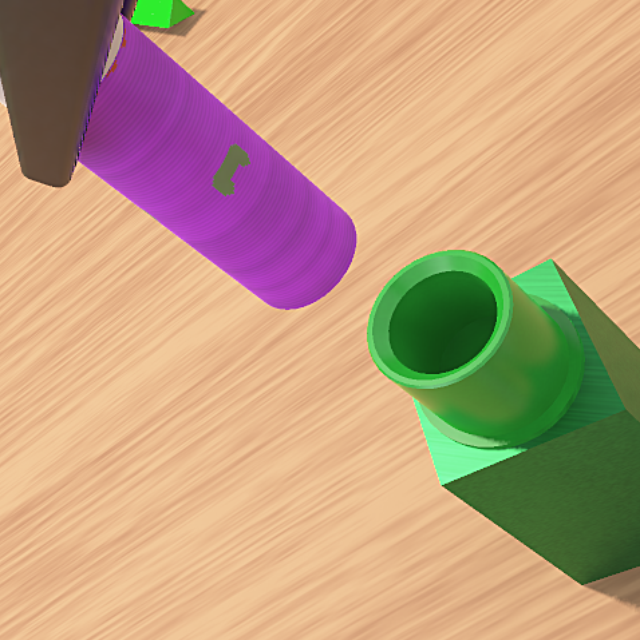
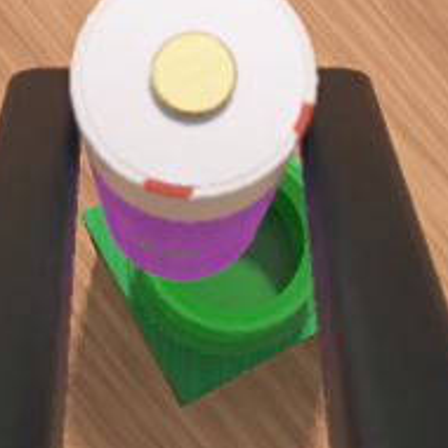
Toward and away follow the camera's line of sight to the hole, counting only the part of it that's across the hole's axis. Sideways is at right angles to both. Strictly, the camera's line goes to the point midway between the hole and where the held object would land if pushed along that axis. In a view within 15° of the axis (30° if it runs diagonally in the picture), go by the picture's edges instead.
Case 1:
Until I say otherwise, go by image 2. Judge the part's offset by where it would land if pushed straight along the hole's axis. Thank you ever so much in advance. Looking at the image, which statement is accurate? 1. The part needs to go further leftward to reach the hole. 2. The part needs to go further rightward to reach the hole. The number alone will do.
2
